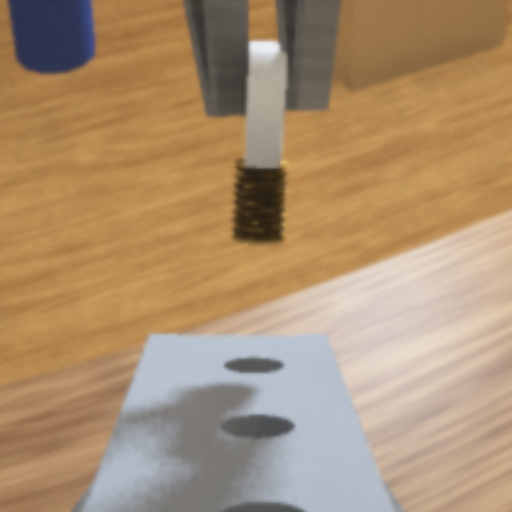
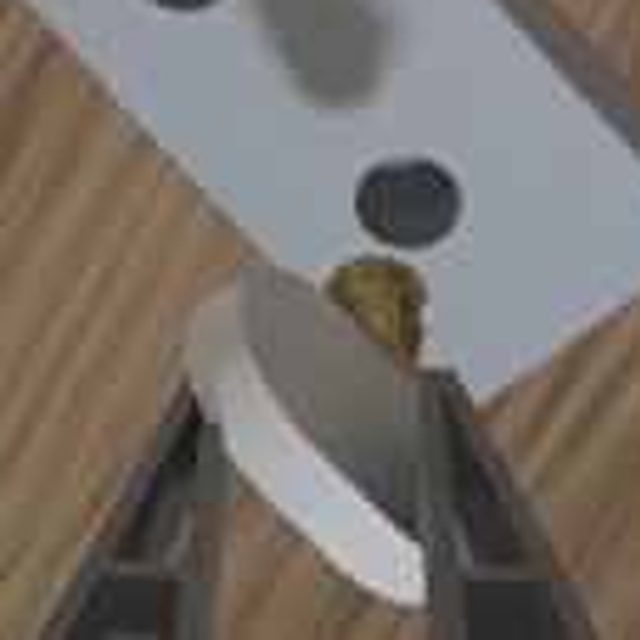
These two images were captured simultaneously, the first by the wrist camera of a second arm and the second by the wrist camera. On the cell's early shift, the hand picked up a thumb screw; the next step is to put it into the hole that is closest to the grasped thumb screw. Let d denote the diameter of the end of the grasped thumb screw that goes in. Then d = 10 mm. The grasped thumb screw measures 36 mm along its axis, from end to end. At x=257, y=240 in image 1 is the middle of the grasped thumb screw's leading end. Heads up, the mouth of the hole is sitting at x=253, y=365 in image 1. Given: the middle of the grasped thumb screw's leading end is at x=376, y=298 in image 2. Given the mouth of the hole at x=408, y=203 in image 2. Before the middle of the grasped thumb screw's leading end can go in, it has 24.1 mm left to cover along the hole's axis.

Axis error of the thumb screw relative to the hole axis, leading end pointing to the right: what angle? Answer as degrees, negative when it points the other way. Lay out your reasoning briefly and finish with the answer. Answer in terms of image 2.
Leading end at x=376, y=298
30 mm back along its center line: x=335, y=470
If it were straight, that would be at x=359, y=473
The difference has a component of 24.4 px to the left
At about 12.94 px/mm, that's 24.4 / 12.94 = 1.9 mm
Its back end leans asin(1.9 / 30) = 4° that way, so its leading end points to the right
=> 4

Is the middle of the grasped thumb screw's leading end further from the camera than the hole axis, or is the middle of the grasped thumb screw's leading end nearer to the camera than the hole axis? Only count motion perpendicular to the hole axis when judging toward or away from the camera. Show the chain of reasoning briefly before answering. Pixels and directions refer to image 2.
Image 2: leading end at x=376, y=298, hole at x=408, y=203
Image 1: leading end at x=257, y=240, hole at x=253, y=365
Let g be the gap along the axis, d the offset away from image 2's camera, and s the offset to the right in image 2
s ≈ -2.2 mm
In image 2 it looks 9.2 mm out along the axis: 0.43 g + 0.9 d + 0.01 s = 9.2
In image 1 it looks 22.5 mm out along the axis: 0.96 g + 0.2 d + 0.19 s = 22.5
Solving: g = 24.1 mm, d = -1.3 mm
=> nearer

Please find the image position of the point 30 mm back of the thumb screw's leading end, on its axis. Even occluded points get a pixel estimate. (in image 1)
x=265, y=73

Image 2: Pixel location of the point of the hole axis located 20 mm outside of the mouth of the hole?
x=401, y=292

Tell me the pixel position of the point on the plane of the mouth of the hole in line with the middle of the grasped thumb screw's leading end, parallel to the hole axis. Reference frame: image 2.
x=387, y=189

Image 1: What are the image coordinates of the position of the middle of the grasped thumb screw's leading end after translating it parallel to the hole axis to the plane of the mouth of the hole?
x=257, y=369

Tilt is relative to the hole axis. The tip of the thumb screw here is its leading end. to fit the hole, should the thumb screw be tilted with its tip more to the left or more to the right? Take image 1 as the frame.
right

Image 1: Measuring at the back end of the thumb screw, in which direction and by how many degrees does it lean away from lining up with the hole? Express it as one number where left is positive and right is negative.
-3°
